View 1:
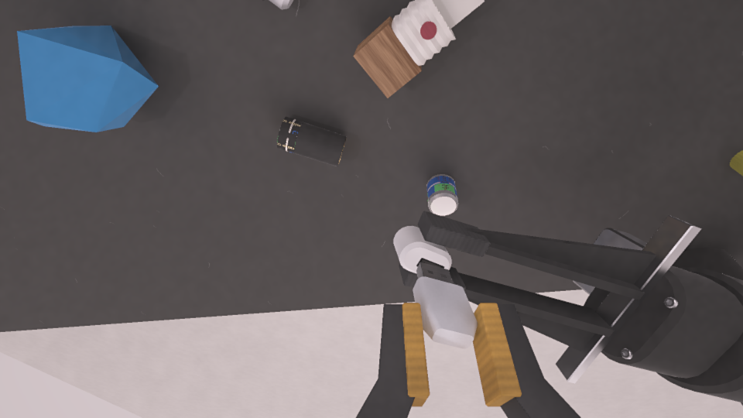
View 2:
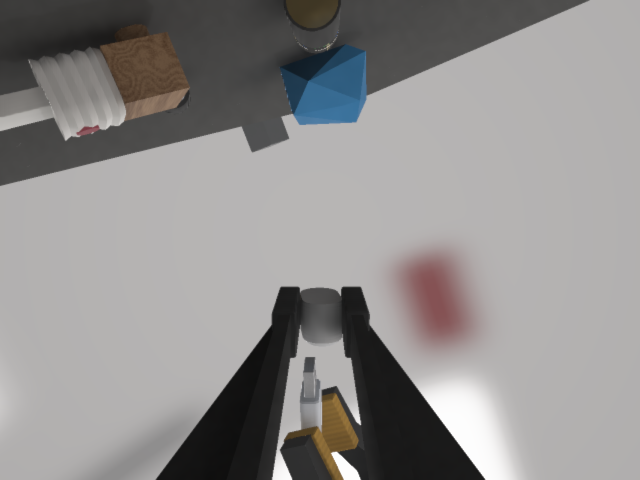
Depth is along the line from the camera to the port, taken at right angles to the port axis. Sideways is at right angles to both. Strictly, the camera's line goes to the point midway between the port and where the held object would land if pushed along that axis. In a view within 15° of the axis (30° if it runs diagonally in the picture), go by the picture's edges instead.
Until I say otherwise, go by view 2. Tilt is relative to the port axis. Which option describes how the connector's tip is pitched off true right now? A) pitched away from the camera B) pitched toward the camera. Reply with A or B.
B
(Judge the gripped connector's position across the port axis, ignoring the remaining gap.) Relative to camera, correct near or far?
Near
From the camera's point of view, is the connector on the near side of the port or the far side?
The far side.
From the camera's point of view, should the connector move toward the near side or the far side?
Toward the near side.
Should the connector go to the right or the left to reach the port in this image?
The right
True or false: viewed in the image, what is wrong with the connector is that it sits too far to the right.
False
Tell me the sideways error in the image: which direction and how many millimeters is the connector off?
Left, 6 mm
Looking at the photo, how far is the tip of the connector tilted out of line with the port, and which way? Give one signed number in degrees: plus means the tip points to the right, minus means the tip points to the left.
-2°
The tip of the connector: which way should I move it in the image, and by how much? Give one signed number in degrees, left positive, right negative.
-2°
